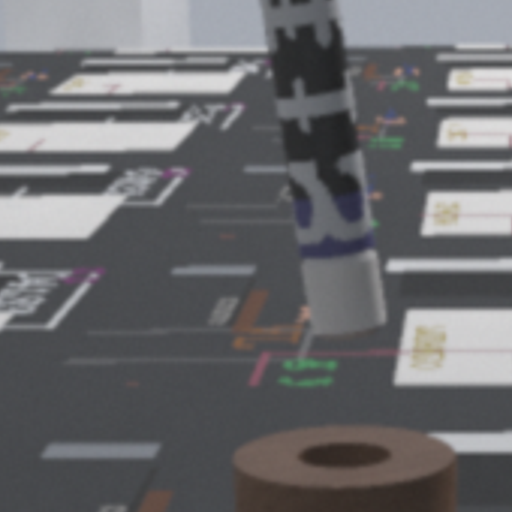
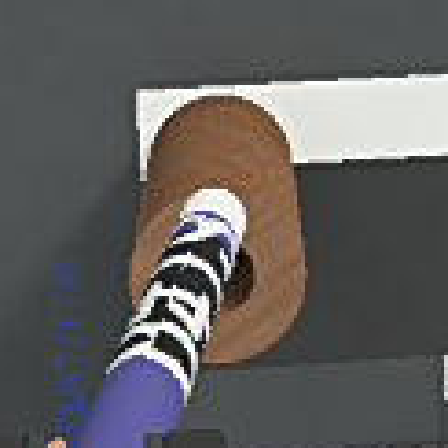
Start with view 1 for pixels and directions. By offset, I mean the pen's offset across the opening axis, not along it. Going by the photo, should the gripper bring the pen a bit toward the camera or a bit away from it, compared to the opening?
A bit toward the camera, 12 mm.

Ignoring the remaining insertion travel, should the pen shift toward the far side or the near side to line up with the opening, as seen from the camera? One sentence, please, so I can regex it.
It should shift toward the near side.

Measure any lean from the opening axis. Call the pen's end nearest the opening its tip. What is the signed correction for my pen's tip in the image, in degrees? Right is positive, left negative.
-7°

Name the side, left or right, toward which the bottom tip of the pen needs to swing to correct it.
left

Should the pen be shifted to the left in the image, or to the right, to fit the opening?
It should be shifted to the left.
